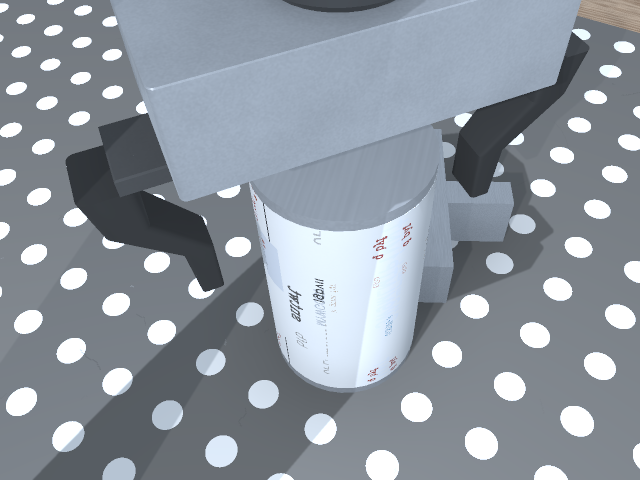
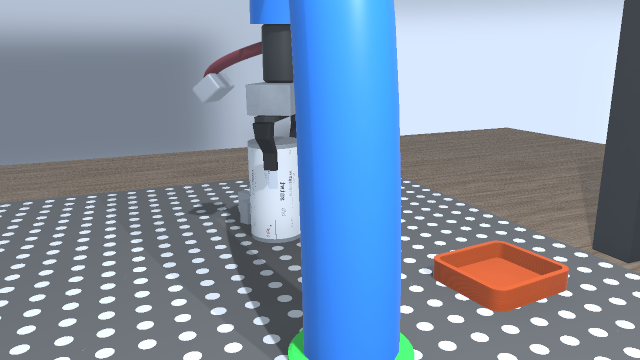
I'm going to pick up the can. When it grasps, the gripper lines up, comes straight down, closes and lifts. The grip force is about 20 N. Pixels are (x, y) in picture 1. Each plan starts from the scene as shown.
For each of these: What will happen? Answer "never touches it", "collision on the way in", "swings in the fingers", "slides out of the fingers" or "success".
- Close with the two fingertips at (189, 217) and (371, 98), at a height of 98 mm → slides out of the fingers
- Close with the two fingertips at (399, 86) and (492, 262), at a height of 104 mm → slides out of the fingers
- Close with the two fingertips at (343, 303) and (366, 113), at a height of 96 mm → success
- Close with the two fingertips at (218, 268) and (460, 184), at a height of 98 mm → success
